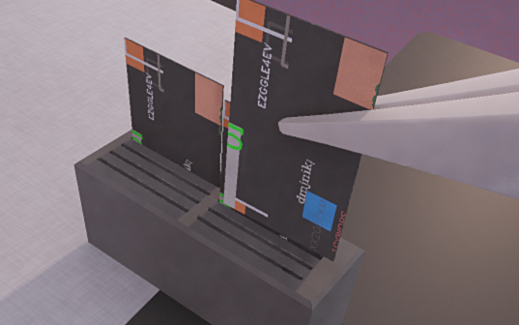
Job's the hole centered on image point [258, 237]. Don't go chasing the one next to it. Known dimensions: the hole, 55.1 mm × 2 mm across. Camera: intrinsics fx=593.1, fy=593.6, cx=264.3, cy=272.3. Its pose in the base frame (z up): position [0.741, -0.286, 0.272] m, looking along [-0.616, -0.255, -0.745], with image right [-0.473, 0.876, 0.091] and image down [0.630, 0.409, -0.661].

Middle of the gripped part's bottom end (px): (276, 231)
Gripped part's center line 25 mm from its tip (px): (284, 182)
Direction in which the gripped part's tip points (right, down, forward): [-0.10, 0.69, 0.72]
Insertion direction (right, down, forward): [-0.09, 0.66, 0.75]
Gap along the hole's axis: 10.6 mm
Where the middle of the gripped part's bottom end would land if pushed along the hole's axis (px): (274, 248)
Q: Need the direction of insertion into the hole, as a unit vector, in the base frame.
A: [0.00, 0.00, -1.00]
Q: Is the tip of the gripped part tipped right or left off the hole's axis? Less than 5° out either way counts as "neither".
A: neither
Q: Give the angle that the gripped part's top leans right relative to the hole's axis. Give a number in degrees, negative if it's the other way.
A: 0.3
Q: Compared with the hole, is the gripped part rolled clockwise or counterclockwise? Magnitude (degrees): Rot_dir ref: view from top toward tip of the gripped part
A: 1.1° counterclockwise
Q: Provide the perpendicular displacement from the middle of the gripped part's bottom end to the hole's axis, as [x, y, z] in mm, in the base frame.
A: [-2.5, -9.0, 0.0]
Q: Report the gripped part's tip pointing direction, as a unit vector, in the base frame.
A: [0.04, 0.01, -1.00]
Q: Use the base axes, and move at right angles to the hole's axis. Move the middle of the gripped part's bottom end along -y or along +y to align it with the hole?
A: -y
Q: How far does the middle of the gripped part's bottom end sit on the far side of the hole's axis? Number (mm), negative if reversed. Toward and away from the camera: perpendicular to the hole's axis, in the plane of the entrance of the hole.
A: -5.8
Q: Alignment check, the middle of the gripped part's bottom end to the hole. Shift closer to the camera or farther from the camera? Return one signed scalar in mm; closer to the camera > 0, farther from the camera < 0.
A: -5.8
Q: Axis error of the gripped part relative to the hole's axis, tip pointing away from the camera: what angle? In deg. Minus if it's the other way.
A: -2.3
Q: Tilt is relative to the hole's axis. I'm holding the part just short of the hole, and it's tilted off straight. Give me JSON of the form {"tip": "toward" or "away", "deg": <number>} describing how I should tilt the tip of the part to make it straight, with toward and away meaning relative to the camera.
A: {"tip": "away", "deg": 2.3}
